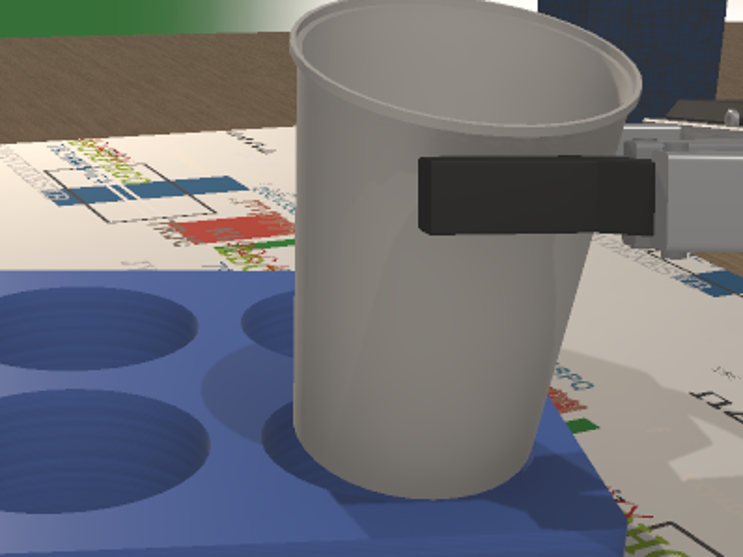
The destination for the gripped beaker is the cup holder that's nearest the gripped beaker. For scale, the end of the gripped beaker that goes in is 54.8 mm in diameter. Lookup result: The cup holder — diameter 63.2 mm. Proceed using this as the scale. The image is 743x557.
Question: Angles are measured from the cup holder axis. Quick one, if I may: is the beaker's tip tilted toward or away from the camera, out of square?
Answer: Away
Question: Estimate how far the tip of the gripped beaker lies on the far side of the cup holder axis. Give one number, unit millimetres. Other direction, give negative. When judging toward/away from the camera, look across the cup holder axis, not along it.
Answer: -4
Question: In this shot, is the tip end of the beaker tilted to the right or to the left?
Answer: It's tilted to the left.
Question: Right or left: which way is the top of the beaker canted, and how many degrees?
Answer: Right, 4 degrees
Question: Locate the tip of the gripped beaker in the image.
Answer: (413, 423)
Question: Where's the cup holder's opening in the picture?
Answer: (399, 437)
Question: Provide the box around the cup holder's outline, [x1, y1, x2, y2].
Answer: [261, 384, 534, 501]
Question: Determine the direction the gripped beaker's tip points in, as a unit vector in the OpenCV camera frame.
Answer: [-0.14, 0.89, 0.44]
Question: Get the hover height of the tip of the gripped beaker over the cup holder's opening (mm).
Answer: 5 mm
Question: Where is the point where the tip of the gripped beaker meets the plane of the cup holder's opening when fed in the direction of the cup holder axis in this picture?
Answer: (412, 445)
